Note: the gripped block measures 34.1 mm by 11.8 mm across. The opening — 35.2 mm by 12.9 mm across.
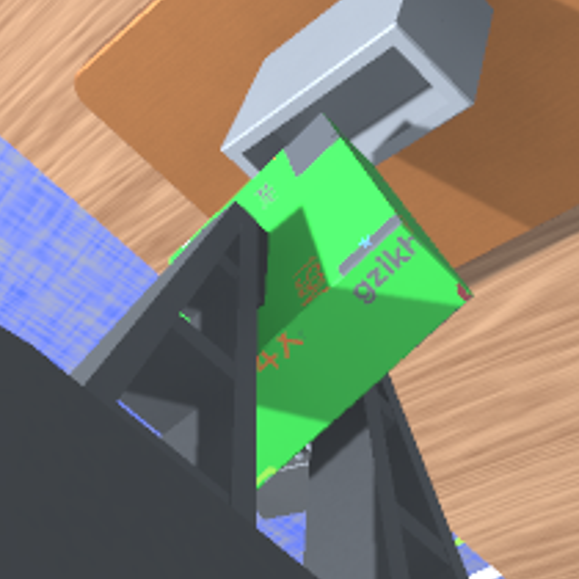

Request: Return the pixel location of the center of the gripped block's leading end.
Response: [269, 211]
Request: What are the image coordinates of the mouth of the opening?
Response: [339, 129]
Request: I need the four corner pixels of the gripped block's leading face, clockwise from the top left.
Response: [169, 258], [321, 111], [372, 163], [220, 306]
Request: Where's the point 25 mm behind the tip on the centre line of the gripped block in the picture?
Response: [285, 260]
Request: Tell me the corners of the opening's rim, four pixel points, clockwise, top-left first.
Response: [240, 153], [393, 45], [448, 102], [292, 202]
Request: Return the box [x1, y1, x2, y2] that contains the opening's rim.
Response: [240, 45, 448, 202]
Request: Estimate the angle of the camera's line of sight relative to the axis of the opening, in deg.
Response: 37
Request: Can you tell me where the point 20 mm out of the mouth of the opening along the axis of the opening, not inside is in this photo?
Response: [312, 205]
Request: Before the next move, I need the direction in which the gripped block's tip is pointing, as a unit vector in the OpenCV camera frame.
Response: [-0.05, -0.27, 0.96]
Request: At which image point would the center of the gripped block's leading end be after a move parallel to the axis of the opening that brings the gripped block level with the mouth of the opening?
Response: [290, 160]
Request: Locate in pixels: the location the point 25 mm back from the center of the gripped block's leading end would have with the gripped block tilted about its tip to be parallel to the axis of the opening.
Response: [226, 319]
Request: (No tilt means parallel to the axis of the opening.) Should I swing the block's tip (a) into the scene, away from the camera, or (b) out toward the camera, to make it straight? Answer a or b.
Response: b
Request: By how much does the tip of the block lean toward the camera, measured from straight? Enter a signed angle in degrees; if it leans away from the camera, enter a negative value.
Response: -29°
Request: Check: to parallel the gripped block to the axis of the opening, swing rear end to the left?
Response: yes
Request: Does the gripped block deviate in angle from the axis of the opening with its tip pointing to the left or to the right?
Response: left
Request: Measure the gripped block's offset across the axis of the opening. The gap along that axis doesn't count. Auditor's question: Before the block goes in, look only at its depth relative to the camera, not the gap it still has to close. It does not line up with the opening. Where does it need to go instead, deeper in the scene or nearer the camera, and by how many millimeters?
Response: Nearer the camera, 9.9 mm
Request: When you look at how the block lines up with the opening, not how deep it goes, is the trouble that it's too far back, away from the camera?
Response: Yes
